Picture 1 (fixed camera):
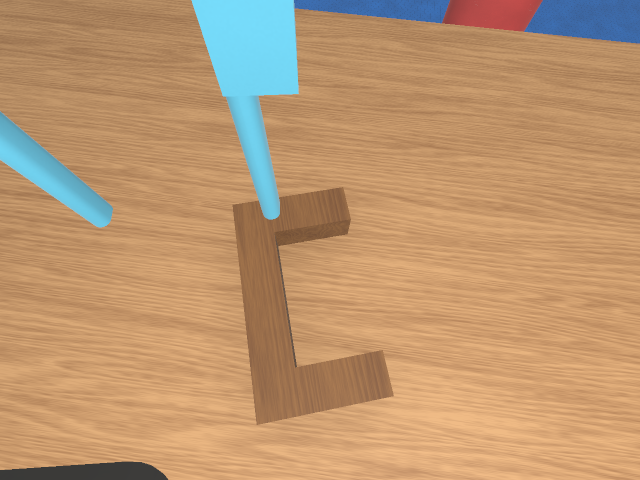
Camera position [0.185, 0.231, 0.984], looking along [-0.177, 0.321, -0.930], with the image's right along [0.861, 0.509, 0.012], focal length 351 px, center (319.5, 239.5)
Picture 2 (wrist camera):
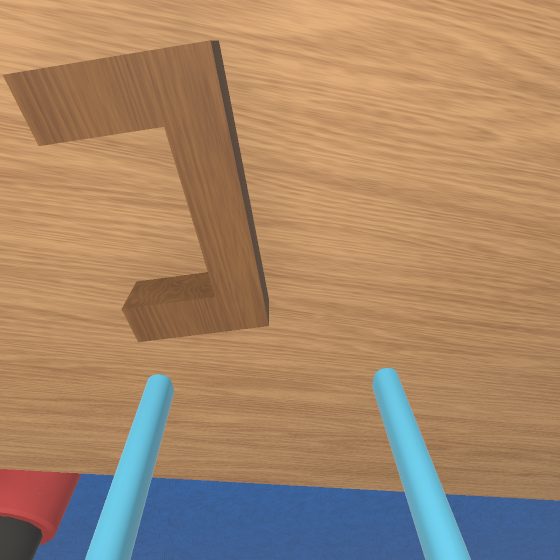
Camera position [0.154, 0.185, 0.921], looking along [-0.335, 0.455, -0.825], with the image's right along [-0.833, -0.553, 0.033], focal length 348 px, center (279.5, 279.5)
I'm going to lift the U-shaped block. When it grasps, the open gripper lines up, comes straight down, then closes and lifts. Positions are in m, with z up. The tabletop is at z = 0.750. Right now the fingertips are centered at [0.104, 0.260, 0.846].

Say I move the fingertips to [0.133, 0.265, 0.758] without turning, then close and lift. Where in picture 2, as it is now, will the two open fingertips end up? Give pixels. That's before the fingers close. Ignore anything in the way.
[154, 228] and [280, 225]

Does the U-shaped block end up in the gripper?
Yes.

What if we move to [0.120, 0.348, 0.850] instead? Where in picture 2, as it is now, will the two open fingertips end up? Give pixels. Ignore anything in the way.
[44, 497] and [201, 491]

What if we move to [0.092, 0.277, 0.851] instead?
[181, 433] and [367, 427]

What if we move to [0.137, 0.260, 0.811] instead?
[110, 274] and [282, 271]

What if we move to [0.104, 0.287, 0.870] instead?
[119, 496] and [332, 489]

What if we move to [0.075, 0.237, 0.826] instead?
[284, 328] and [456, 324]

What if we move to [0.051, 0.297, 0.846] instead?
[255, 475] and [406, 469]
